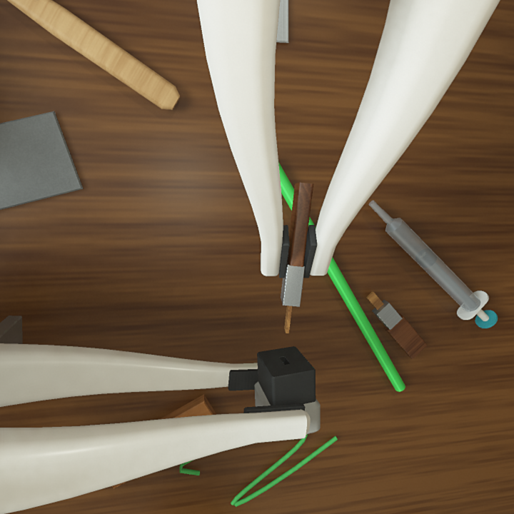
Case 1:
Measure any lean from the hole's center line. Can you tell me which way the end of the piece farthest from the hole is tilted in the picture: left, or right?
Right
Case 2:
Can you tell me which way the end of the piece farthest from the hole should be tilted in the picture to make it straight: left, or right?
Left
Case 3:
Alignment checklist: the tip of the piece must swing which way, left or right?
right
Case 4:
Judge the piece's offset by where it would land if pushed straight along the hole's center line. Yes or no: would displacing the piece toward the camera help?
Yes
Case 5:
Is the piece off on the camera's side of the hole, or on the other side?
the other side
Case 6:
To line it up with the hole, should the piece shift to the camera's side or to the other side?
the camera's side
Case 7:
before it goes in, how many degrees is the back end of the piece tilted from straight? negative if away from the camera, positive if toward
-3°
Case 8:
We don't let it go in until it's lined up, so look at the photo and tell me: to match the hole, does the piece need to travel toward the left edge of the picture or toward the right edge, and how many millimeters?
Toward the left edge, 0.9 mm
